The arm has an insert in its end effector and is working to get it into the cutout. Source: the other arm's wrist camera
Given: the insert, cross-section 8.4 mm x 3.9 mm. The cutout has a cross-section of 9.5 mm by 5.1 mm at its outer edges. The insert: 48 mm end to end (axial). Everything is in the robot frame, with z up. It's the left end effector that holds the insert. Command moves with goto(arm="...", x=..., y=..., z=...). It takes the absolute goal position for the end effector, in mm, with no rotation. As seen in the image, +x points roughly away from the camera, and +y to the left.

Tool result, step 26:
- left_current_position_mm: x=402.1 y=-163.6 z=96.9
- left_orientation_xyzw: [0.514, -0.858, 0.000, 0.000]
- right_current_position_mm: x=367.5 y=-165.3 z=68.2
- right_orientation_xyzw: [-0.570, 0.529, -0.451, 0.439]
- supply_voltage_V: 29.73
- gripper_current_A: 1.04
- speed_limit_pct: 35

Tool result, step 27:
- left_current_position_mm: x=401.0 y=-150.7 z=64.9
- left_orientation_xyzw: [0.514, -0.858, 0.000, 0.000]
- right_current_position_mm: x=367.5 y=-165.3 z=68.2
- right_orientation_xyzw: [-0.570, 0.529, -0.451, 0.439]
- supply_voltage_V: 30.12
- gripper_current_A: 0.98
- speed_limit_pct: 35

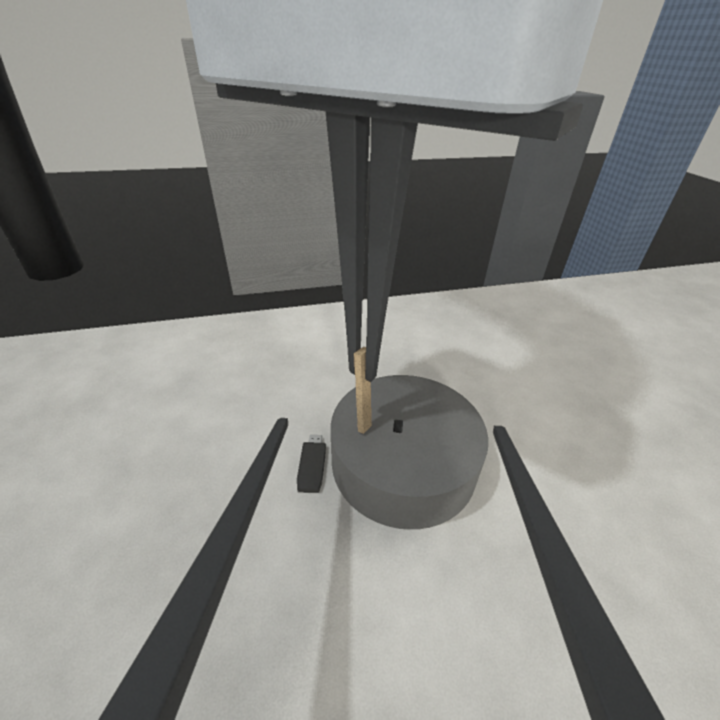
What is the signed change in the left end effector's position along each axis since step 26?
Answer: x=-1.1 y=12.9 z=-32.0
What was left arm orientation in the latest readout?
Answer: [0.514, -0.858, 0.000, 0.000]
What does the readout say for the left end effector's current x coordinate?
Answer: 401.0
